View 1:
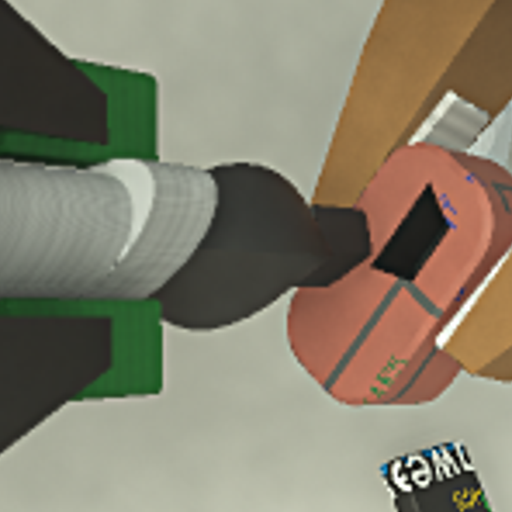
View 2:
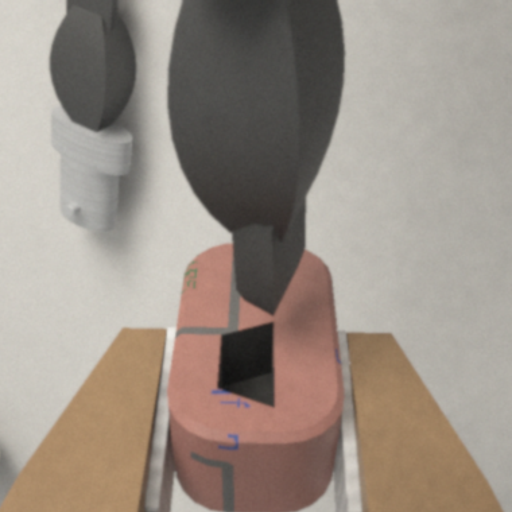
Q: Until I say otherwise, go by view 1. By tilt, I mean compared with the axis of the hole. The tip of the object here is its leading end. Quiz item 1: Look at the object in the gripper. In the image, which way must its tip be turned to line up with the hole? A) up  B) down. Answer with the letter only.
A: B
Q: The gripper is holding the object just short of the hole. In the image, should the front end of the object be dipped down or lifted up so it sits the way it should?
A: down
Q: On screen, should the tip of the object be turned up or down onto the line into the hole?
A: down
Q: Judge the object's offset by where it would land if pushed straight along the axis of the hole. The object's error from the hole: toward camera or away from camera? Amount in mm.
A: Away from camera, 5.2 mm.
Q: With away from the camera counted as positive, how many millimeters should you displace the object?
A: -5.2 mm
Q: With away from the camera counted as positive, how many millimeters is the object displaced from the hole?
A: 5.2 mm
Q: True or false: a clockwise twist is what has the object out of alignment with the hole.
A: True
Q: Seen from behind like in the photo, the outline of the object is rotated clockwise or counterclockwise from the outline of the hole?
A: clockwise
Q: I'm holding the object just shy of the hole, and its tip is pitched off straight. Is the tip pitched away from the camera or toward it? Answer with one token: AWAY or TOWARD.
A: AWAY
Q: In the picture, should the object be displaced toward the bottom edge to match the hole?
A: No
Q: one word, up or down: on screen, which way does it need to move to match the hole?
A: up
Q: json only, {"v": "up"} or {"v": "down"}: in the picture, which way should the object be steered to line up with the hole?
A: {"v": "up"}
